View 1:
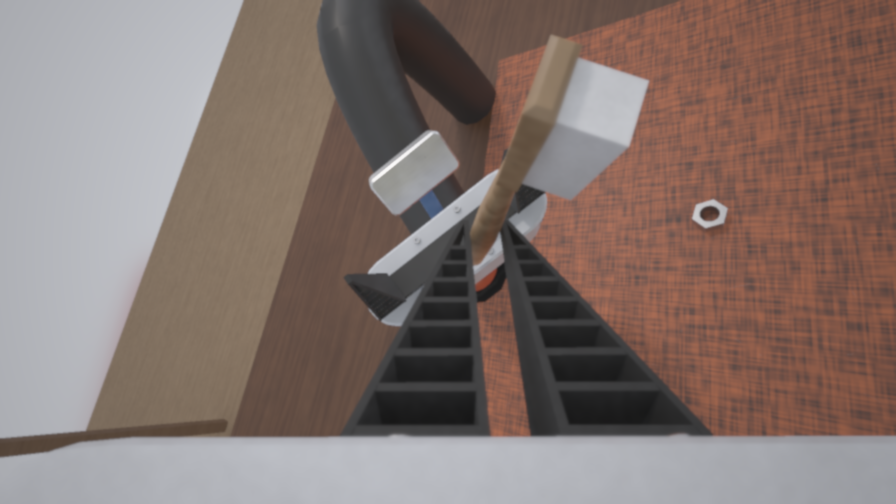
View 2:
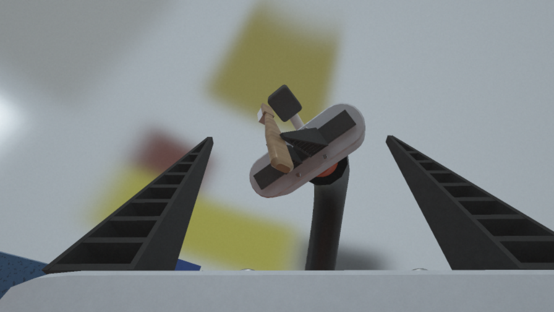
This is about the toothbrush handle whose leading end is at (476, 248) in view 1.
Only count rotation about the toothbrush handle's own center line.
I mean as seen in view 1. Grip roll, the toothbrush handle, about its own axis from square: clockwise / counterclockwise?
Clockwise
